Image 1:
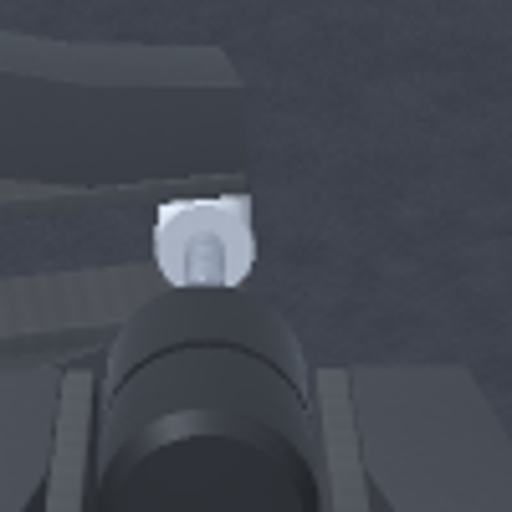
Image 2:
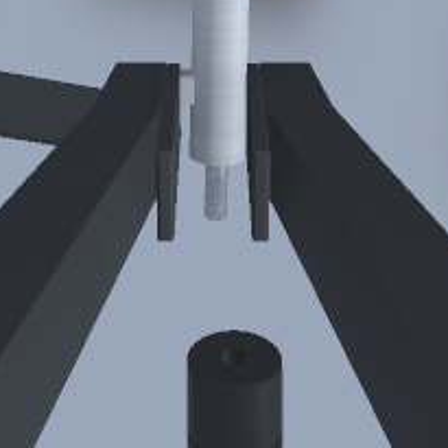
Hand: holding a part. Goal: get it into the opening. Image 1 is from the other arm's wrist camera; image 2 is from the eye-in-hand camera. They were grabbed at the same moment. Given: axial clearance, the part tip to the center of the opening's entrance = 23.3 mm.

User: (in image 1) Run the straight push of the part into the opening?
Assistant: Not yet. Move the part 2.9 mm toward the viewer. Then slide it straight in.
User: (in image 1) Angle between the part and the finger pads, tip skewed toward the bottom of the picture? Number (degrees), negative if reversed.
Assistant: 1
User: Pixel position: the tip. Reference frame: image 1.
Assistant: (205,295)
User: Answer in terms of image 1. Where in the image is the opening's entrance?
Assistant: (205,375)
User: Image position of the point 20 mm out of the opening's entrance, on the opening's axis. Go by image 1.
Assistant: (204,279)
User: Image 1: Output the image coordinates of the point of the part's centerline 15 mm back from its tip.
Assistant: (204,230)
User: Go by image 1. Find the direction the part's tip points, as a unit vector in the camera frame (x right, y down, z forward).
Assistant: [-0.02, 0.18, -0.98]
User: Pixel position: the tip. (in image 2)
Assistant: (215,216)
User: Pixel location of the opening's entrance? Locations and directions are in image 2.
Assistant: (234,356)
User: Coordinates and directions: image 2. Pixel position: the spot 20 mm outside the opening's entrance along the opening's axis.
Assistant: (233,235)
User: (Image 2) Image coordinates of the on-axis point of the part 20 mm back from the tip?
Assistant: (218,95)
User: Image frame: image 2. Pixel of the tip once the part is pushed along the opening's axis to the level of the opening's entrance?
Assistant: (216,356)
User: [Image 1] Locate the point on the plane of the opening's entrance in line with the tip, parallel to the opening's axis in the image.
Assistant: (207,410)
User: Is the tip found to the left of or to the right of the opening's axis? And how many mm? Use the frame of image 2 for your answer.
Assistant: 2.9 mm left
